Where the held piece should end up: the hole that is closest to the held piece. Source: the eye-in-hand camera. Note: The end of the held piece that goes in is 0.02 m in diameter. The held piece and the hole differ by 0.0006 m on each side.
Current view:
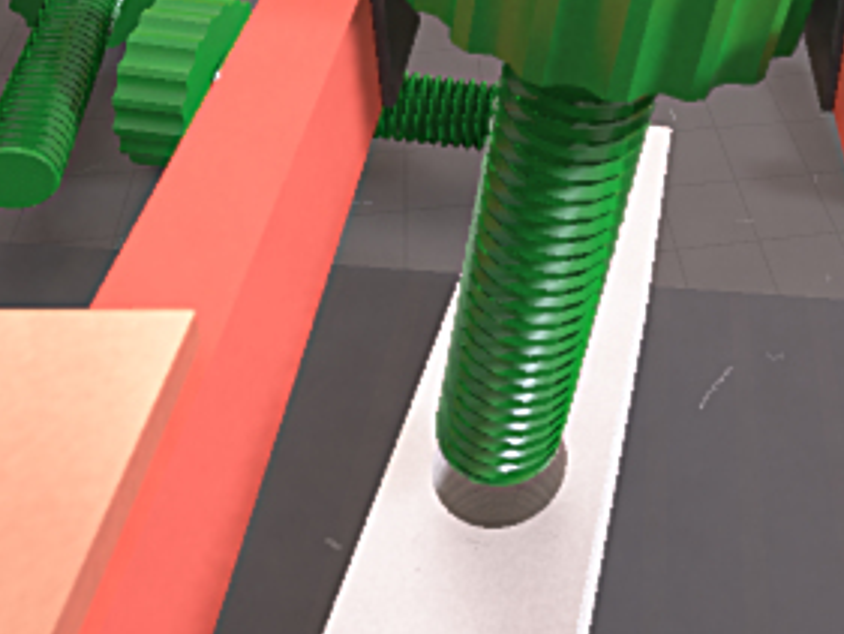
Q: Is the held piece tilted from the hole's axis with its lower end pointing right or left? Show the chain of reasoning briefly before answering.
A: Lower end at [499, 428]
50 mm back along its center line: [554, 188]
If it were straight, that would be at [509, 187]
The difference has a component of 45.2 px right
At about 7.73 px/mm, that's 45.2 / 7.73 = 5.8 mm
Its back end leans asin(5.8 / 50) = 7° that way, so its lower end points left
Answer: left
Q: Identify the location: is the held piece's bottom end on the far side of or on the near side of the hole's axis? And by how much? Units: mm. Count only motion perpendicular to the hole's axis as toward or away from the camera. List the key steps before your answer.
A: Lower end at [499, 428], hole at [500, 461]
Gap along the axis ≈ 9.7 mm
Pushed straight in, it lands at [497, 466]
Its miss has a component of 5.1 px to the near side
Scale that way ≈ 6.0 px/mm
Offset = 5.1 / 6.0 = 0.8 mm
Answer: 0.8 mm to the near side
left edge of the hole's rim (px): [431, 465]
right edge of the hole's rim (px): [567, 458]
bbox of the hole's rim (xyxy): [431, 401, 567, 528]
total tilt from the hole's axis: 7 degrees
